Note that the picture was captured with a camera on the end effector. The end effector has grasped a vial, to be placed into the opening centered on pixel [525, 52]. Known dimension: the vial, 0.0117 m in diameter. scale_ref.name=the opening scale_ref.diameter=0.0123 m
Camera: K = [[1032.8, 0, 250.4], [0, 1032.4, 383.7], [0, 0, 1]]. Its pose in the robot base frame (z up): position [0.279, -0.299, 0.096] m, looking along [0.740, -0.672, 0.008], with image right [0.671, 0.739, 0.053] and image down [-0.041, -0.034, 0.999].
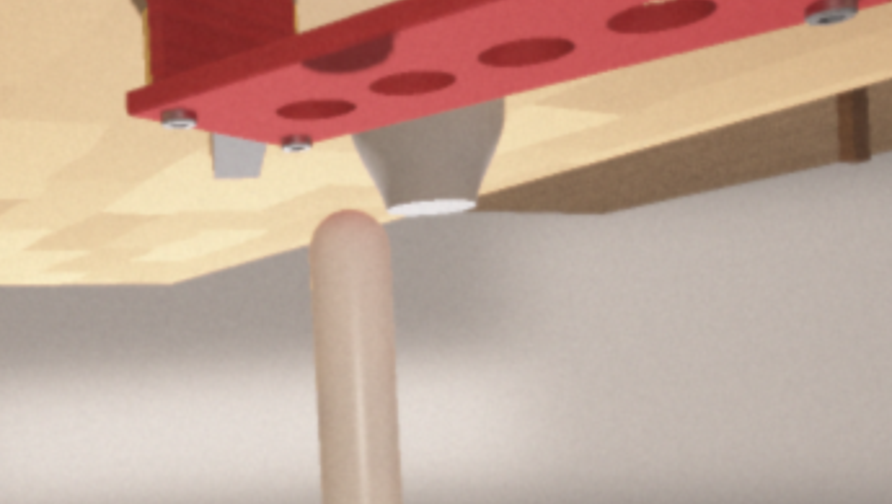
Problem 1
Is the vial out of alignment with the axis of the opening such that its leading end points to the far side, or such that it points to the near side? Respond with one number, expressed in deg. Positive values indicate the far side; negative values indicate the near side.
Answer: 0.0
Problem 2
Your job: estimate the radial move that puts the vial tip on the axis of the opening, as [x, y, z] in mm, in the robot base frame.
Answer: [2.4, 27.8, 0.0]
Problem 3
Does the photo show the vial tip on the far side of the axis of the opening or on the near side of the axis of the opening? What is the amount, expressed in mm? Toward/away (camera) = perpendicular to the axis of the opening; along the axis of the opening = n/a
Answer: Far side, 12.6 mm
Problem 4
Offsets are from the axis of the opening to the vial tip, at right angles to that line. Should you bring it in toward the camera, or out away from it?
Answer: In toward the camera
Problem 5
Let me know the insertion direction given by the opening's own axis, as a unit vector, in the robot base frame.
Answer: [0.00, 0.00, -1.00]
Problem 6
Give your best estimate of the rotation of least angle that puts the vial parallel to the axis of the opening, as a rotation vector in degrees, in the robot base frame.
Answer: [0, 0, 0]
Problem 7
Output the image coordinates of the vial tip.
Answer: (347, 210)
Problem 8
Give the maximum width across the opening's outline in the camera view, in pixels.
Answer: 99 px
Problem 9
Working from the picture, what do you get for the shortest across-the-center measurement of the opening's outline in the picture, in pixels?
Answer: 27 px
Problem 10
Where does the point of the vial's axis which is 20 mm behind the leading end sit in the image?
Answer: (354, 347)
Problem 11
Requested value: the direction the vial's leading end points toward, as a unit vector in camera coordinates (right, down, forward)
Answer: [-0.05, -1.00, -0.01]
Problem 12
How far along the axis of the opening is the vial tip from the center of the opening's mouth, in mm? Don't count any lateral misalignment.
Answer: 16.3 mm
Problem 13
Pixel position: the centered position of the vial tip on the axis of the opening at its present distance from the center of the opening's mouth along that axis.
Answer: (532, 180)
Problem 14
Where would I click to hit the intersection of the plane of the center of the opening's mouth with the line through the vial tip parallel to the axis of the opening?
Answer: (341, 97)
